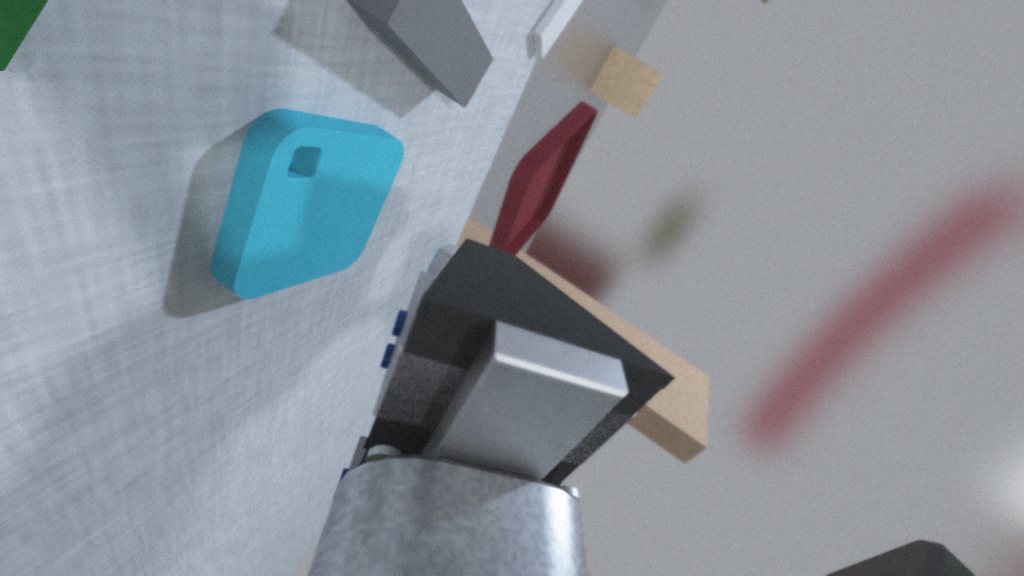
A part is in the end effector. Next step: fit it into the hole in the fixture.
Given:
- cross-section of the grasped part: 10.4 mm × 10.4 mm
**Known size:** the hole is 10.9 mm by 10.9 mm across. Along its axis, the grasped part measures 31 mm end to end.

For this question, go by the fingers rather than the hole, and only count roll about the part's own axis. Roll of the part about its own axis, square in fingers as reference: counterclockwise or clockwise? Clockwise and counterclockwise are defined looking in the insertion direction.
clockwise
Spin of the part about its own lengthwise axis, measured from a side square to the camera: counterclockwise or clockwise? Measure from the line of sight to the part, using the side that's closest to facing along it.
counterclockwise
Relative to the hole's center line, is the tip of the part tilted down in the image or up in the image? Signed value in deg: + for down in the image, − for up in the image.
1
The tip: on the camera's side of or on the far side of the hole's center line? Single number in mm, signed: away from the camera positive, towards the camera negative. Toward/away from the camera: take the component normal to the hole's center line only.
2
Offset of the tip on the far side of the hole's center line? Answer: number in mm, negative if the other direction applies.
2
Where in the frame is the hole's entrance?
(305, 164)
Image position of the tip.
(437, 258)
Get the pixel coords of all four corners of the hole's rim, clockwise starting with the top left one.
(296, 147), (322, 149), (312, 179), (286, 179)
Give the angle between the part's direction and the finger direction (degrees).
67 deg
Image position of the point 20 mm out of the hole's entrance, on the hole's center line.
(354, 198)
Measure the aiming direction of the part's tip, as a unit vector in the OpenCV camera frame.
[-0.84, -0.54, 0.07]
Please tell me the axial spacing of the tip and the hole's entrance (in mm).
52 mm
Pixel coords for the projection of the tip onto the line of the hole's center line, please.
(437, 255)
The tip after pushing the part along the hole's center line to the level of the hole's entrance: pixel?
(307, 168)
